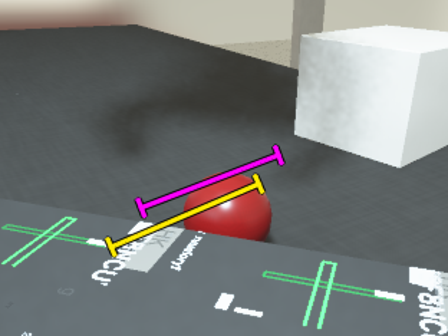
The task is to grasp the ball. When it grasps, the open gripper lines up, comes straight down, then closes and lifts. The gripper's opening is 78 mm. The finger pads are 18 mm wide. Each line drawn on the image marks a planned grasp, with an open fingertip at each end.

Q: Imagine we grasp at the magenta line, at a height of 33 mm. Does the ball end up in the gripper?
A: No.
